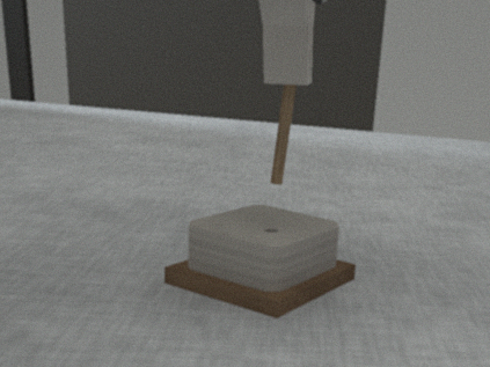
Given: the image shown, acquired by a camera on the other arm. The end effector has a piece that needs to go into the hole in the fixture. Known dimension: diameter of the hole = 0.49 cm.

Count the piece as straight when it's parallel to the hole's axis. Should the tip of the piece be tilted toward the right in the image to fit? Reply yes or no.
yes
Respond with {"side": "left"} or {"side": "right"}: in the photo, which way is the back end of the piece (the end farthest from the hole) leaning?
{"side": "right"}
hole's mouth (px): (270,230)
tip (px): (276,183)
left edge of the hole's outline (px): (263,229)
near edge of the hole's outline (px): (270,231)
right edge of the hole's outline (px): (277,230)
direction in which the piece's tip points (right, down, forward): [-0.18, 0.91, 0.38]
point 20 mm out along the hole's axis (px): (273,174)
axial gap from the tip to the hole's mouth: 17.0 mm
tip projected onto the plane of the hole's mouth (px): (273,230)
